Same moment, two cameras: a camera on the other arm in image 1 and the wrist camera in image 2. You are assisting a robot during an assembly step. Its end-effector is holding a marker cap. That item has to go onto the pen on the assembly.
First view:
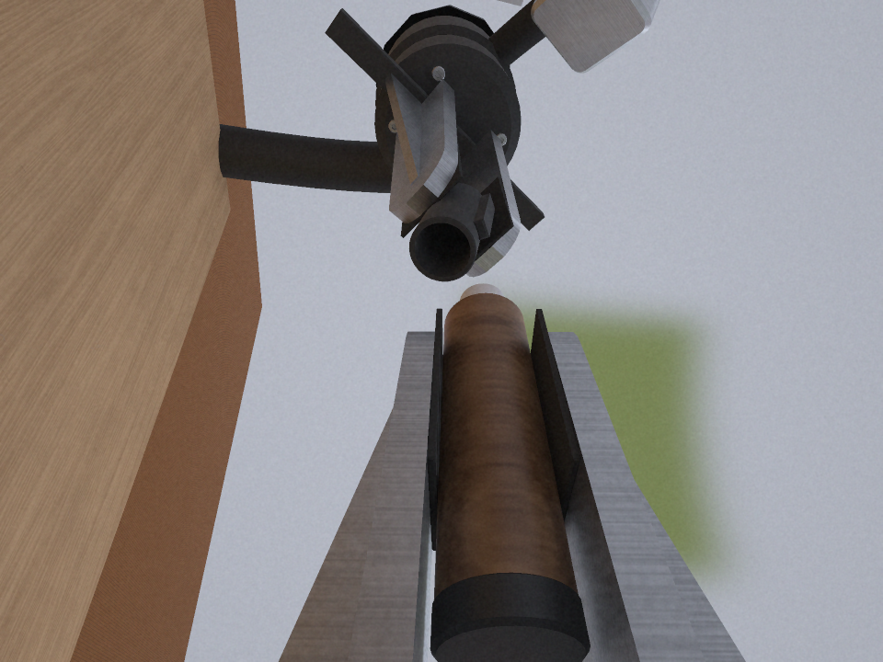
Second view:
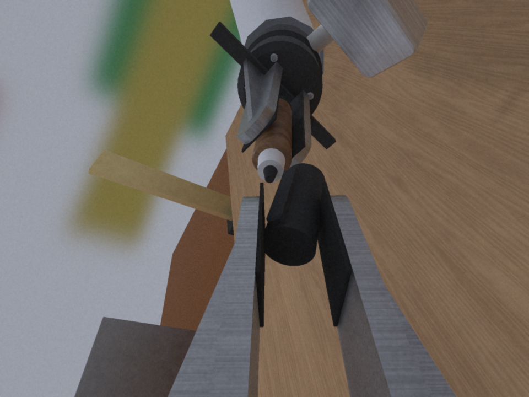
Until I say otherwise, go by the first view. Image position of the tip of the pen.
x=481, y=289
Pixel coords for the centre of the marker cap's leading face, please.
x=442, y=250
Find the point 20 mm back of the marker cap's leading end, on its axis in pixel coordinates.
x=453, y=224
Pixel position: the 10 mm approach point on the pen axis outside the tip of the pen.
x=479, y=268
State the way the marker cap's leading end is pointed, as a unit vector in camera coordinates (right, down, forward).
[-0.13, 0.50, -0.86]
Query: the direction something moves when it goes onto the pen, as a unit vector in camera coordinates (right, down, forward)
[-0.01, 0.61, -0.80]
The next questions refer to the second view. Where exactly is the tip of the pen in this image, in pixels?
x=269, y=179
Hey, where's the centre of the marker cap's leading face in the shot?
x=304, y=181
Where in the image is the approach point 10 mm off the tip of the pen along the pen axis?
x=267, y=195
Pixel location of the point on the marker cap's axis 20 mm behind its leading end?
x=295, y=216
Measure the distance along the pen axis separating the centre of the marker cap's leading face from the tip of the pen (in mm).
1.4
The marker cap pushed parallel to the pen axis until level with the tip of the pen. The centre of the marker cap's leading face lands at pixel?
x=304, y=178
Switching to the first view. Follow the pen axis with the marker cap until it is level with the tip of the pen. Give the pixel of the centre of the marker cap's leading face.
x=442, y=253
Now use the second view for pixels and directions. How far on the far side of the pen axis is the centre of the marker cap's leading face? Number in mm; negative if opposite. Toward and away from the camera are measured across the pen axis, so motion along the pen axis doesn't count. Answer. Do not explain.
-0.5
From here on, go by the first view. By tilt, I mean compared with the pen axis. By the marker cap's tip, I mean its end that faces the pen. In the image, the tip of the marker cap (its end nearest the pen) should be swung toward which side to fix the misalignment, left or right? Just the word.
right
